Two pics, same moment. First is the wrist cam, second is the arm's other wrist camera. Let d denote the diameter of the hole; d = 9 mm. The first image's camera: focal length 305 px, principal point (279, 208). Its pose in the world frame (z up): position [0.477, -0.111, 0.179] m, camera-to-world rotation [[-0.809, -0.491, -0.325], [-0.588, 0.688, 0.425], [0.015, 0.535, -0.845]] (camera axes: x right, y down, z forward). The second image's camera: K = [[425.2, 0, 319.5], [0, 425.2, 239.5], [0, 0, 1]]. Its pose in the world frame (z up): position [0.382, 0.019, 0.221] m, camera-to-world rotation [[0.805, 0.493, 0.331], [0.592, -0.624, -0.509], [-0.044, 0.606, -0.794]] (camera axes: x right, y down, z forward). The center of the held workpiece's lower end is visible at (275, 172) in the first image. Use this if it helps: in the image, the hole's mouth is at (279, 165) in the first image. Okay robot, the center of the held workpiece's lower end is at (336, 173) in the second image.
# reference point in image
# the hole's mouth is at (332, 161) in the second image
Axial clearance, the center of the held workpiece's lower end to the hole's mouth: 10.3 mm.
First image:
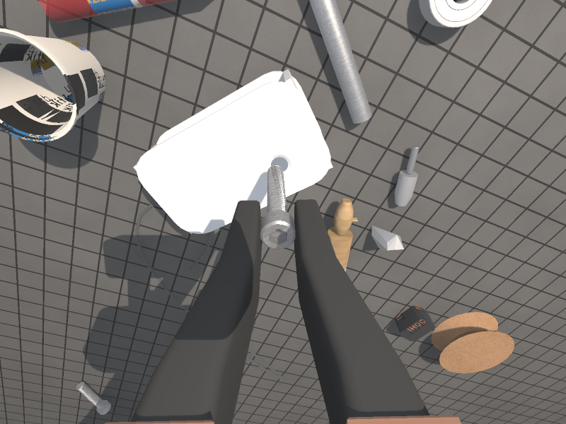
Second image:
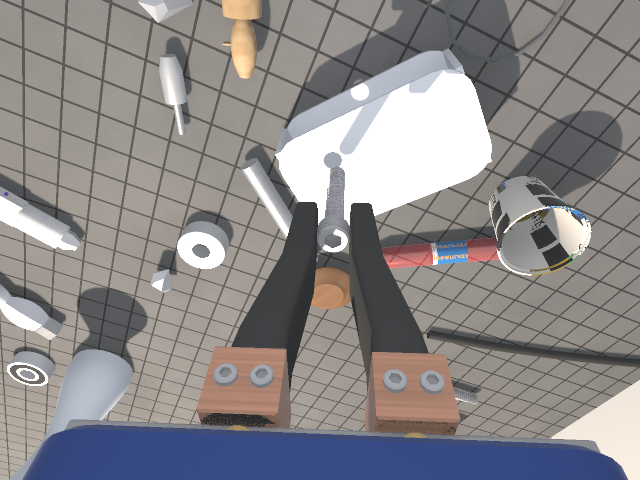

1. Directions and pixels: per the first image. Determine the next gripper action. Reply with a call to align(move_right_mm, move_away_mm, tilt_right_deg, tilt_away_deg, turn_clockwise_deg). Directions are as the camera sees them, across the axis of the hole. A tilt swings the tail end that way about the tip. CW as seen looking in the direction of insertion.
align(2.1, 1.3, -1, 0, 0)
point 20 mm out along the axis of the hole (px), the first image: (280, 183)
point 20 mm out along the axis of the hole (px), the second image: (331, 181)
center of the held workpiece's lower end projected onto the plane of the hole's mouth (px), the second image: (337, 163)
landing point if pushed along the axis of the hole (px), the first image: (275, 163)
